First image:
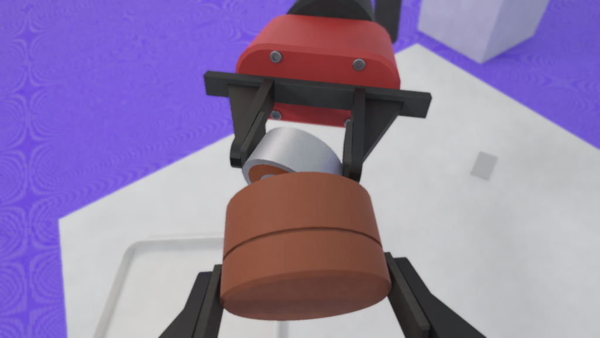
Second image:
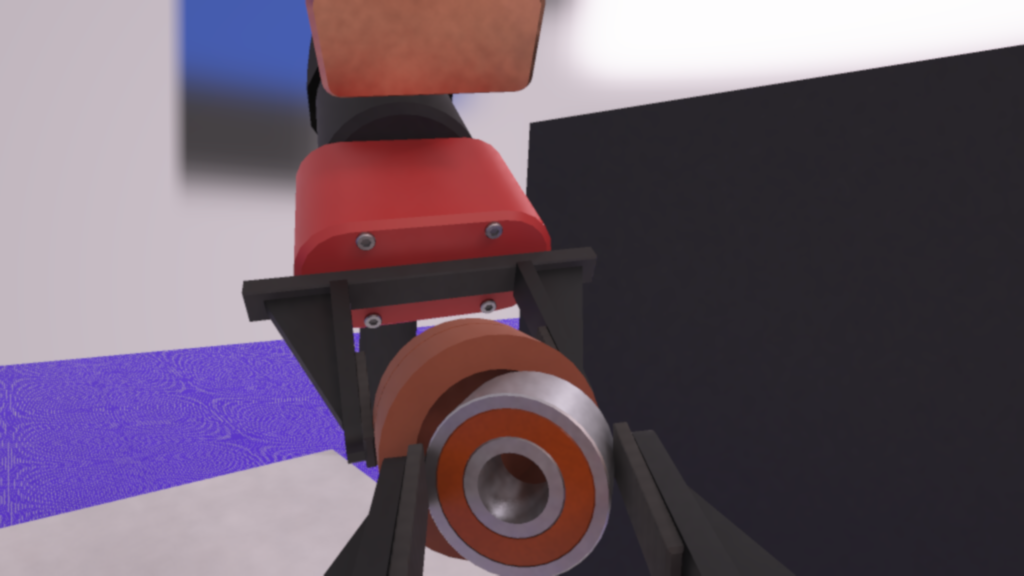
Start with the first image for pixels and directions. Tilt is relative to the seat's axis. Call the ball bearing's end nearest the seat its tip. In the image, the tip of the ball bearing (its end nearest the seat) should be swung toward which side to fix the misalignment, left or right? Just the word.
right
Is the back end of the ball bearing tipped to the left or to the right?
right
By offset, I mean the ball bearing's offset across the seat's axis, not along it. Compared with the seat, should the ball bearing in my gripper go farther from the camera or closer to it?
It should go farther from the camera.
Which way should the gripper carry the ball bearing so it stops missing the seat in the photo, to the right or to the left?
It should carry it to the right.
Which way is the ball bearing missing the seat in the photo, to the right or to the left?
It's missing it to the left.
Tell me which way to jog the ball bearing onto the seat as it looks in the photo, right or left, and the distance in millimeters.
Right, 4 millimeters
